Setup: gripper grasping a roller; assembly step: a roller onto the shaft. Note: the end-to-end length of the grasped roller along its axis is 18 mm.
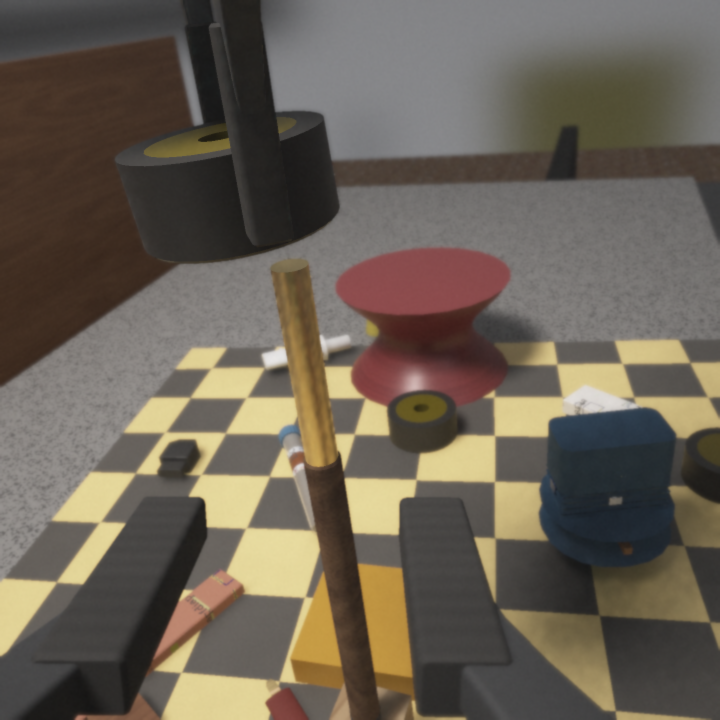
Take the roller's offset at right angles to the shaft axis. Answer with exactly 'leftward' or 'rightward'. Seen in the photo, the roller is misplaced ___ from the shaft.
leftward
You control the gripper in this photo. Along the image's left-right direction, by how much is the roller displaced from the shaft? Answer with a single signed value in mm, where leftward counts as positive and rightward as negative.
+7.9 mm
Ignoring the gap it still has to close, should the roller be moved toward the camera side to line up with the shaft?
No
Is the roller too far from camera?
No
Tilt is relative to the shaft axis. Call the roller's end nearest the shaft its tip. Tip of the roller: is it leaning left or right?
Right.
